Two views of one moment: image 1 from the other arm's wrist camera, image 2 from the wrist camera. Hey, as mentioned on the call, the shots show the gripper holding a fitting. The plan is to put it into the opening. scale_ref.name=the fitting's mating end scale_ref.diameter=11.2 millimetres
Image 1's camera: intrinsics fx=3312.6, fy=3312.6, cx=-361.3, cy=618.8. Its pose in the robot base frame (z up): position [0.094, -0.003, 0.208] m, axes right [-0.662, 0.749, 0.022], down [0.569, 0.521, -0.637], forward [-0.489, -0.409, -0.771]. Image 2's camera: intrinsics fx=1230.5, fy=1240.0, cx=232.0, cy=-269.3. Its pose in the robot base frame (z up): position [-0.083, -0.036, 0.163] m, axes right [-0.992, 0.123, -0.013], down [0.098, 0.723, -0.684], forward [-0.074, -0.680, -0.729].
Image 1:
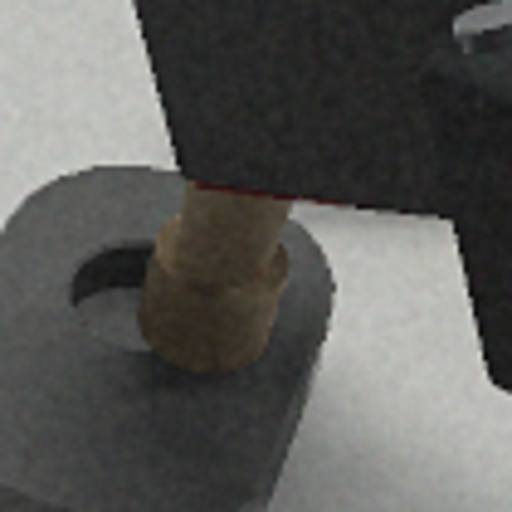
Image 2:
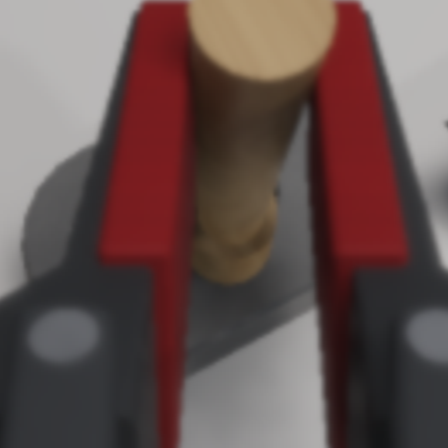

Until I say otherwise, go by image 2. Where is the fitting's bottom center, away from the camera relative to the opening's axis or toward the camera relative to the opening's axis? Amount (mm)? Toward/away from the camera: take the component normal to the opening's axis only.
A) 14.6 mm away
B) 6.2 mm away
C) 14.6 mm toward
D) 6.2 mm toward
D

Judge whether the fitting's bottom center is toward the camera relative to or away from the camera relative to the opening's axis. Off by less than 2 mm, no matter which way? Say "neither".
toward

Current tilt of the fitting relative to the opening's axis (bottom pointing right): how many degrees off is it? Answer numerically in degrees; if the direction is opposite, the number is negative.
-4

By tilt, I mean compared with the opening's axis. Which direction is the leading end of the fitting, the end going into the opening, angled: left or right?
left
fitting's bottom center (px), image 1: (201, 330)
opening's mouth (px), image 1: (145, 294)
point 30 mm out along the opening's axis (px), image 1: (198, 22)
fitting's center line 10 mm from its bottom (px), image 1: (226, 240)
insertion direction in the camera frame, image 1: [-0.02, 0.64, 0.77]
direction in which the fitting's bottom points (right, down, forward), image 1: [-0.08, 0.67, 0.73]
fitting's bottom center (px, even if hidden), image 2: (226, 238)
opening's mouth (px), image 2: (226, 190)
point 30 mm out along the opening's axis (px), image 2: (221, 76)
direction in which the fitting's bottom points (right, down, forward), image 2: [-0.07, 0.68, 0.73]
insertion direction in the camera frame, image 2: [0.01, 0.68, 0.73]
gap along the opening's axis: 0.6 mm
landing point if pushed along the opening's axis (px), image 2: (226, 240)
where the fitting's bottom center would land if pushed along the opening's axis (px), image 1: (200, 334)

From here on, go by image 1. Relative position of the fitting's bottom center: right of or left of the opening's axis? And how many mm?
right, 5.2 mm
